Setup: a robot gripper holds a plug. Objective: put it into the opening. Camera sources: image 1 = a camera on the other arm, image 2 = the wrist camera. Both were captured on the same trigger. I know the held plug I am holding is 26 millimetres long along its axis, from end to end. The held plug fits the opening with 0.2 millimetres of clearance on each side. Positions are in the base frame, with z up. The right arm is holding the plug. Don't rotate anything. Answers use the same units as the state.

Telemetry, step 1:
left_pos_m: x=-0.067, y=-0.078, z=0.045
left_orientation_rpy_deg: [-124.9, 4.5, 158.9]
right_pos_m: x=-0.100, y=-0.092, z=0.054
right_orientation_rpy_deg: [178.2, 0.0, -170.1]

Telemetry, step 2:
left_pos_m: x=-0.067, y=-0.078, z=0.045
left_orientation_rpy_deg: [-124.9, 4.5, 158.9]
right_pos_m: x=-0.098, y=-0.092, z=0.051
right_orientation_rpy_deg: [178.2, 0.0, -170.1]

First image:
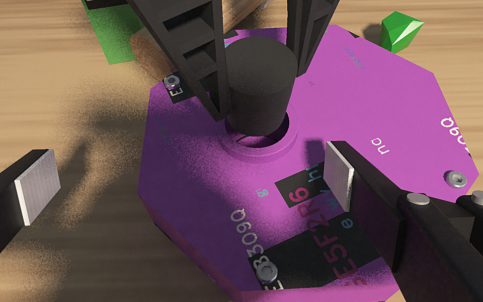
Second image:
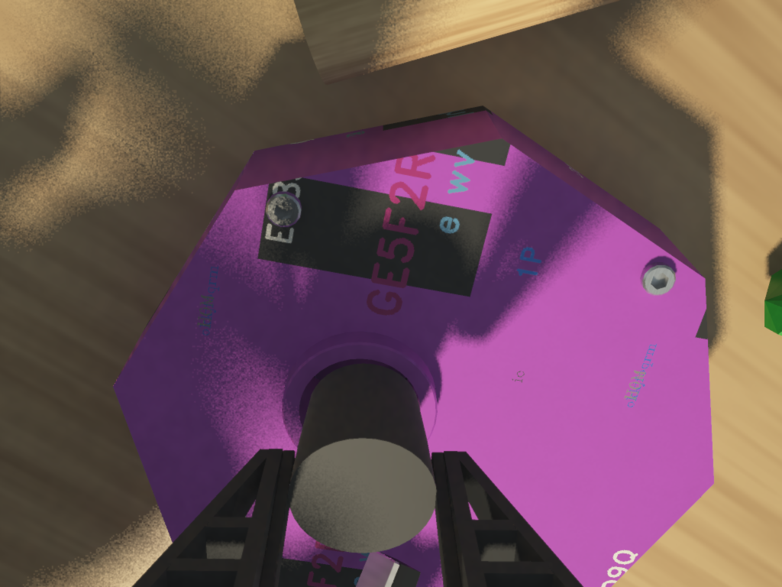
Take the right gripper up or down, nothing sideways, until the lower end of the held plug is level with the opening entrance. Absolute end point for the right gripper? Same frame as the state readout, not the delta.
x=-0.098, y=-0.092, z=0.048
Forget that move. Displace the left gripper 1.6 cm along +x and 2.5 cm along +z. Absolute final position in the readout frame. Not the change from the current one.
x=-0.051, y=-0.078, z=0.070
